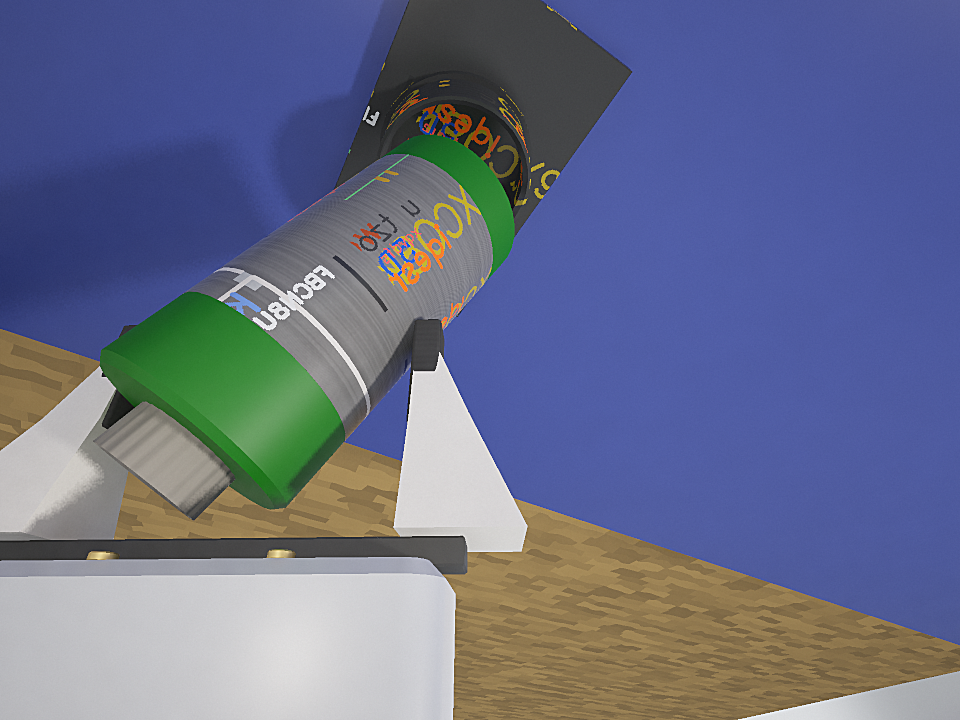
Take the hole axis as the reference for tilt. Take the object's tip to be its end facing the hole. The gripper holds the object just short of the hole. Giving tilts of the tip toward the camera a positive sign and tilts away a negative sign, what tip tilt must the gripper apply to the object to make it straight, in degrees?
-11°
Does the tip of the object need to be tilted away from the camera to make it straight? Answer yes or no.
yes
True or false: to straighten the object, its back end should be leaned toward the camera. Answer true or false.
true
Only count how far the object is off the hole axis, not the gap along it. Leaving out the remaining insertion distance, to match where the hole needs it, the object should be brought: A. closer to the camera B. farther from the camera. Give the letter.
B
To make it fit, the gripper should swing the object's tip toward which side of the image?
Left
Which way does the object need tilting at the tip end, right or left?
Left
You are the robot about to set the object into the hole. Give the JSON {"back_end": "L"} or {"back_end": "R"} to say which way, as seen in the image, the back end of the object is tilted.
{"back_end": "L"}
